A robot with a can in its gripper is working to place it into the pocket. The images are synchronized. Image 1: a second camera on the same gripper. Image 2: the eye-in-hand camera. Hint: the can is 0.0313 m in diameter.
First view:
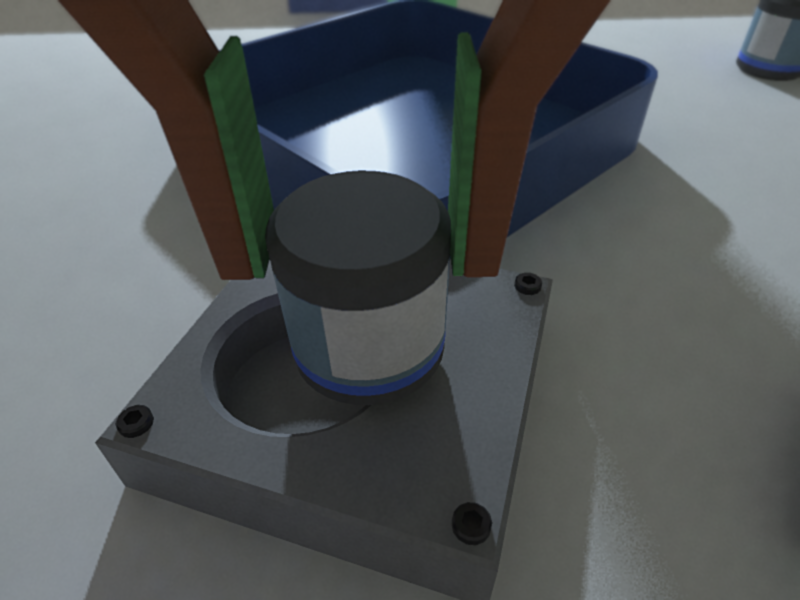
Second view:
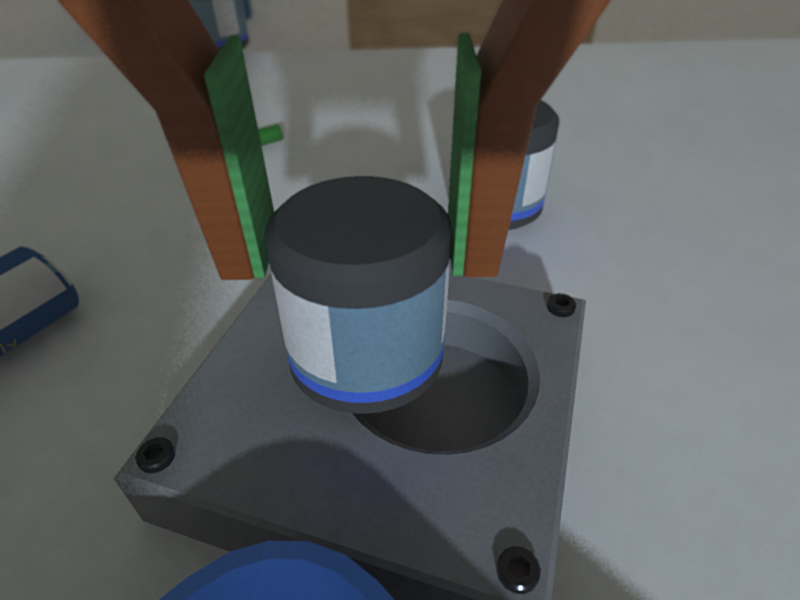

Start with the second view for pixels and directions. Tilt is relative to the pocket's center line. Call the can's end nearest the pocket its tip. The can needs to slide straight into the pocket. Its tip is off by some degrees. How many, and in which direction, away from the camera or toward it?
2 degrees, toward the camera.
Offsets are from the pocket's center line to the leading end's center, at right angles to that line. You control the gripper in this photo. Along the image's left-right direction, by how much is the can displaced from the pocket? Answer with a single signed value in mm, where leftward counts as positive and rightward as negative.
+14.8 mm
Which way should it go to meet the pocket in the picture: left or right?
Right
